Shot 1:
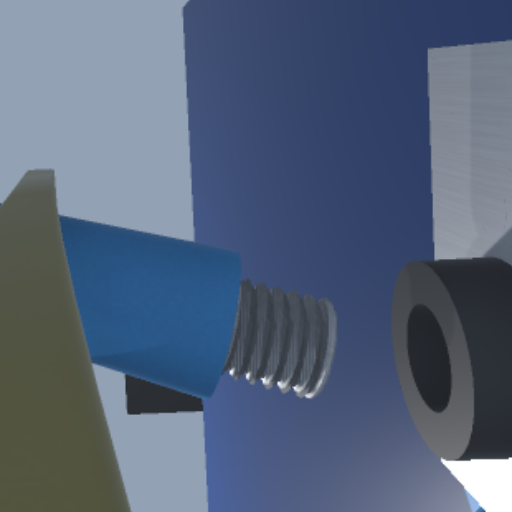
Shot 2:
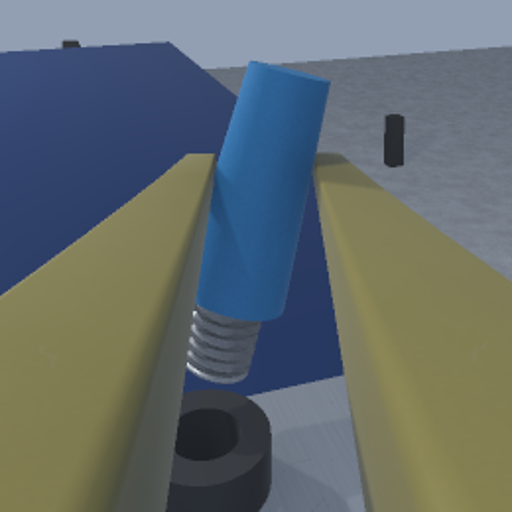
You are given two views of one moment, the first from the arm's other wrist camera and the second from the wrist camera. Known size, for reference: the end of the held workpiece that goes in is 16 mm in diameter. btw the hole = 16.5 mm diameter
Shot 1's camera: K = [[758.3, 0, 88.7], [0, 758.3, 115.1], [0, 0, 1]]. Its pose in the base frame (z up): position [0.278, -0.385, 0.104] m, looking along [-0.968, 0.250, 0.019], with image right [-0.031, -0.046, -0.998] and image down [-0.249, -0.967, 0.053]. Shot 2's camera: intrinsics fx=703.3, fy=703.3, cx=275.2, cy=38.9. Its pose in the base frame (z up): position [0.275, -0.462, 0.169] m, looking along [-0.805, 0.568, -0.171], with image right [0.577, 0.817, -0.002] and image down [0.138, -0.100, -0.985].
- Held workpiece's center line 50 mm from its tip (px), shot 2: [270, 147]
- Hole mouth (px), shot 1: [427, 357]

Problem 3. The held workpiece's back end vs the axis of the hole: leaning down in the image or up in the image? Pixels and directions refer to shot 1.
Up

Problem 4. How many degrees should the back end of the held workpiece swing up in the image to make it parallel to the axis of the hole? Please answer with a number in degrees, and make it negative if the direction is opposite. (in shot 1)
-17
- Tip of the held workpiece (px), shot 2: [214, 365]
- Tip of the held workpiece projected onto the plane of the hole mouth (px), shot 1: [429, 344]
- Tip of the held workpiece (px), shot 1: [321, 349]
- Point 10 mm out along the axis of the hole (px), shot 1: [364, 360]

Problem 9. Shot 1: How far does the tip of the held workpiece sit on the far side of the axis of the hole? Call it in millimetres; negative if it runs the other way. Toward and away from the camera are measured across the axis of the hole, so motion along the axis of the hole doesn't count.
-1.6

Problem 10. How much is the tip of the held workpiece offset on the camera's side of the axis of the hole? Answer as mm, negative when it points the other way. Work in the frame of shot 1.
1.6
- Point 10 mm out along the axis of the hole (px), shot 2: [203, 393]
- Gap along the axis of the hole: 17.0 mm

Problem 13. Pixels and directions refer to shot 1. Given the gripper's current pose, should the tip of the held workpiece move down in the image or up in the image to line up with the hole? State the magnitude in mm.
Down, 1.9 mm

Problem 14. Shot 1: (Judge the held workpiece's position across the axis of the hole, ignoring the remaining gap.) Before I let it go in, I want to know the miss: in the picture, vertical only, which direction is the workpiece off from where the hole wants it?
Up
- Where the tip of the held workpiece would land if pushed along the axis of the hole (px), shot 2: [215, 433]
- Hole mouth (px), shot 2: [204, 433]

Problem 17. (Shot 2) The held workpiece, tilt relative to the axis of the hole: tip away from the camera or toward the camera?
Toward

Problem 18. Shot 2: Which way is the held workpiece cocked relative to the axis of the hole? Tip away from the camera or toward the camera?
Toward
